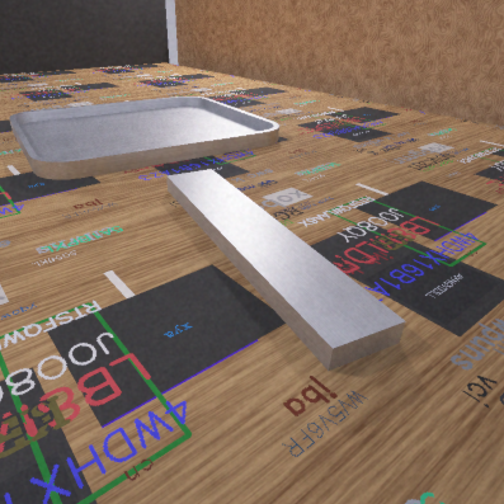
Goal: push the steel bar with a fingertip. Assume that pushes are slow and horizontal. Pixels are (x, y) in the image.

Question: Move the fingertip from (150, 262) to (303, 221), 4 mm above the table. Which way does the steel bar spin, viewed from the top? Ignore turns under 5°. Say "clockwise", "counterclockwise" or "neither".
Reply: clockwise
